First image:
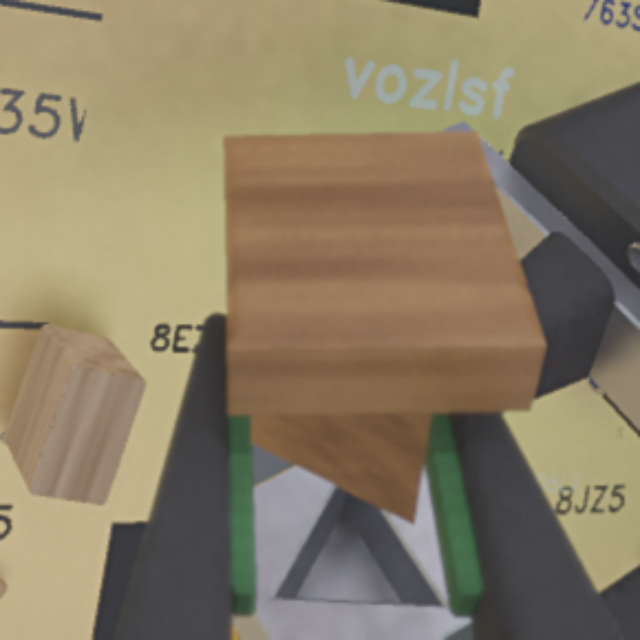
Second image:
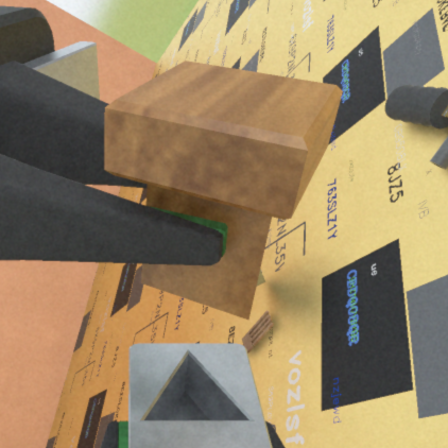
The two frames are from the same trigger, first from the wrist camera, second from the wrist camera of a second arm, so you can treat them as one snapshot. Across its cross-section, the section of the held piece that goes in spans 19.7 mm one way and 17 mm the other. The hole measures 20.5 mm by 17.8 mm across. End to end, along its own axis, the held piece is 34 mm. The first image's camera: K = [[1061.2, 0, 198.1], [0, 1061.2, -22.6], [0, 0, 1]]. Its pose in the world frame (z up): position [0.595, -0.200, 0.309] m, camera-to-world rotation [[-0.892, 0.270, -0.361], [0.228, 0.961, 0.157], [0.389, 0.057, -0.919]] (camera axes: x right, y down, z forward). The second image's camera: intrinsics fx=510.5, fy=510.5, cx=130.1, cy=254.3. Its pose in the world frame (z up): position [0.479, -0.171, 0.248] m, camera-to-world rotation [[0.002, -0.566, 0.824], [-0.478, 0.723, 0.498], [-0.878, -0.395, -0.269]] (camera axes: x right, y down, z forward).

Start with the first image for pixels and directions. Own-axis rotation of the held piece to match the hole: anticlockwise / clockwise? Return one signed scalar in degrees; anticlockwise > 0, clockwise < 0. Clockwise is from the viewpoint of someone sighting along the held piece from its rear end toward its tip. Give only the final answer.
27.2
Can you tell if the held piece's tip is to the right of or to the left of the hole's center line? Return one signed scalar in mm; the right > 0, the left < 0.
-2.4
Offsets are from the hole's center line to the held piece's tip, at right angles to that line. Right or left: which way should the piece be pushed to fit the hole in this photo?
It should be pushed to the right.
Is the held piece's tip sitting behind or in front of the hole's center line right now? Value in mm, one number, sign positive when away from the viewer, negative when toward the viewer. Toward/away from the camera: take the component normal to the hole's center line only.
-1.6
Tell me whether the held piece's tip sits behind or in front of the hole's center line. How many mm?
In front, 1.6 mm
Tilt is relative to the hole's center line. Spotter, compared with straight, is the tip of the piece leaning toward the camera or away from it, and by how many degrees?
Toward the camera, 1.7°
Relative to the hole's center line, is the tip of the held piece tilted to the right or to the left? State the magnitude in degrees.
Right, 1.3 degrees
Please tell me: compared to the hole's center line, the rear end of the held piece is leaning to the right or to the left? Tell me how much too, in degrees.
Left, 1.3 degrees
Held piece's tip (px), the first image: x=348, y=439
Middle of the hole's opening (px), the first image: x=355, y=549
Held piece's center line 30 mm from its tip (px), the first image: x=364, y=252
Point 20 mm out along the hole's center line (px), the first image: x=367, y=462
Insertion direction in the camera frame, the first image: [0.01, 0.82, 0.58]
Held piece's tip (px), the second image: x=204, y=283
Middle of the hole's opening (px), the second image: x=193, y=394
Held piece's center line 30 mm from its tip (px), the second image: x=228, y=120
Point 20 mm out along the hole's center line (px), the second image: x=201, y=320
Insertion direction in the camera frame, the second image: [0.00, 0.82, 0.57]
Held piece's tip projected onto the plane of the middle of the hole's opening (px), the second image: x=194, y=383
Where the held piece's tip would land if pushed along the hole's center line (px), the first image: x=334, y=558
